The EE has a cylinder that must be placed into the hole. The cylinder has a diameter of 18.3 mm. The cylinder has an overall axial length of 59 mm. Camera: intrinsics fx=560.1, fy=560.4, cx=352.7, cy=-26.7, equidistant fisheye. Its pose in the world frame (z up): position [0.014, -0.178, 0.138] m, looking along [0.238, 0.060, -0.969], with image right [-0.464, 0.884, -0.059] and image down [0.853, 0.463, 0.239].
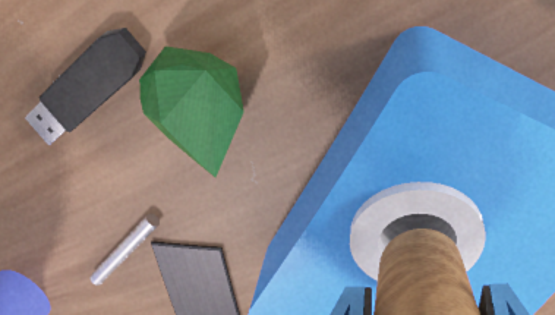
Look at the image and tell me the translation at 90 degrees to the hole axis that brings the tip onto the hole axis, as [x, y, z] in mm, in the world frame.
[2.8, 1.4, 0.0]
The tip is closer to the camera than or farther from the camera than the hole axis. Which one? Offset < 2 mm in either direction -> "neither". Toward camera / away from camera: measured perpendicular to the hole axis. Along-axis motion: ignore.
Closer
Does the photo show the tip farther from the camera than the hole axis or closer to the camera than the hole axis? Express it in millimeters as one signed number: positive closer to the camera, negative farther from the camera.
3.1
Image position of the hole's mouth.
(417, 243)
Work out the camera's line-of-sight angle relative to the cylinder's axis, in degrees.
20
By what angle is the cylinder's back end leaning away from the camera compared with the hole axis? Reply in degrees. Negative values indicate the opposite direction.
-23
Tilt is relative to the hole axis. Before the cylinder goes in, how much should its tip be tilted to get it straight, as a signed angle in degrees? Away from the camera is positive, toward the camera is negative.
-23°
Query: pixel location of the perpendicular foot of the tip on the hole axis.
(419, 273)
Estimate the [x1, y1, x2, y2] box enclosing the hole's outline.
[378, 213, 456, 270]
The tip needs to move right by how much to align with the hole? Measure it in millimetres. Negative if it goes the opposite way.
-0.4
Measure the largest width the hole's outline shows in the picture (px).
78
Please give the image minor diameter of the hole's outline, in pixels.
57
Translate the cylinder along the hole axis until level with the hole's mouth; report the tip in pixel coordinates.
(418, 233)
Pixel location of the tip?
(420, 263)
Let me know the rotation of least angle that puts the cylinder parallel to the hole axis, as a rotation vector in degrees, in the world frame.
[-12, 20, 0]
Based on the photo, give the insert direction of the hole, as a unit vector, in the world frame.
[0.00, 0.00, -1.00]
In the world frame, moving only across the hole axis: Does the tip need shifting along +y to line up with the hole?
Yes
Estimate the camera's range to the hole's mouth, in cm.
14.0 cm
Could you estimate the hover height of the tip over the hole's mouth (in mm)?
10.7
